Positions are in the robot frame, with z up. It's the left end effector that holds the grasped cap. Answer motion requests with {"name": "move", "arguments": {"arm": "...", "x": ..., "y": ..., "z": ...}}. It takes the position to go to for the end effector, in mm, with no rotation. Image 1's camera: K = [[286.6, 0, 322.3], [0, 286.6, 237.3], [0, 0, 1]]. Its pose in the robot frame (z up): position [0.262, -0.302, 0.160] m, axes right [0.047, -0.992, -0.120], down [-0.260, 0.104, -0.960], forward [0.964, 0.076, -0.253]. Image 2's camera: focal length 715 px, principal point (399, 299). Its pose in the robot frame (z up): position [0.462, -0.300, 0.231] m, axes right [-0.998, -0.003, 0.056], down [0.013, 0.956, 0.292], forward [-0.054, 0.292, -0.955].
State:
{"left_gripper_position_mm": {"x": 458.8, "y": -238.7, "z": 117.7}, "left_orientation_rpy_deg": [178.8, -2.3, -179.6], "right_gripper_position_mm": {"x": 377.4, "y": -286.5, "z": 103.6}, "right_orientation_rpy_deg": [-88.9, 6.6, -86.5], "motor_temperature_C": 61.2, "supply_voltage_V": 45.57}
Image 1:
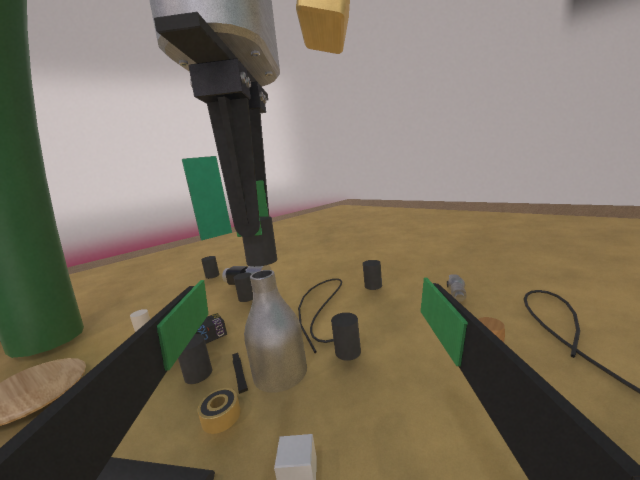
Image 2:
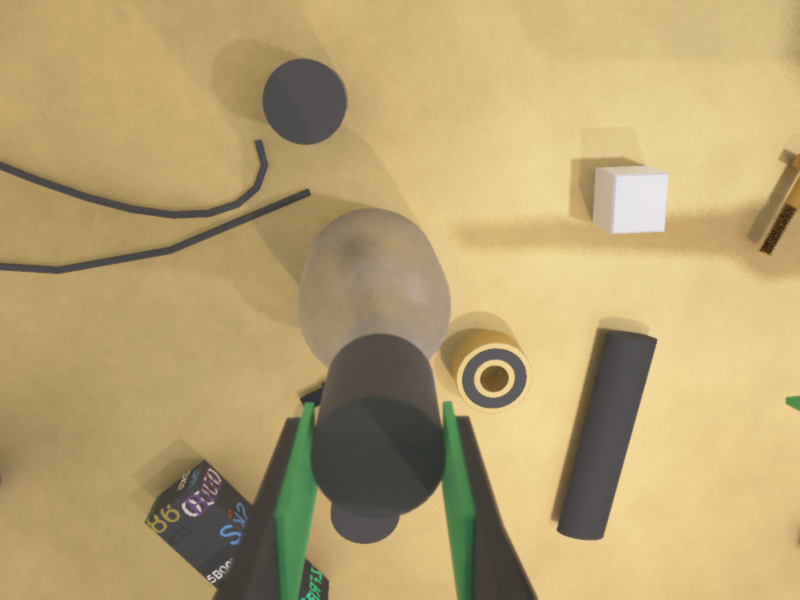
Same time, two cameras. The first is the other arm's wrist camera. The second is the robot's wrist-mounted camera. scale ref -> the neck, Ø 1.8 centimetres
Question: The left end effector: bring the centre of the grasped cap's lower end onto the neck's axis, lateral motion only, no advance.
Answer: {"name": "move", "arguments": {"arm": "left", "x": 458.7, "y": -237.0, "z": 117.7}}
